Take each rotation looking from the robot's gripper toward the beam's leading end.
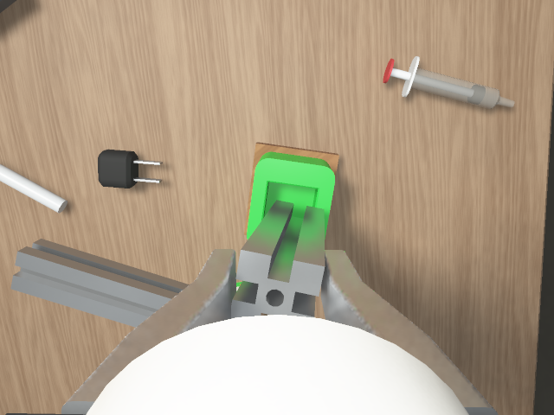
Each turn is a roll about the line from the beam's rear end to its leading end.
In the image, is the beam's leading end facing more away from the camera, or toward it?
Away
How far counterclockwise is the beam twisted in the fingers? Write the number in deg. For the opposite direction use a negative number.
-10
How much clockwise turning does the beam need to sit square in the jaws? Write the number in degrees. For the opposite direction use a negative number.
-10
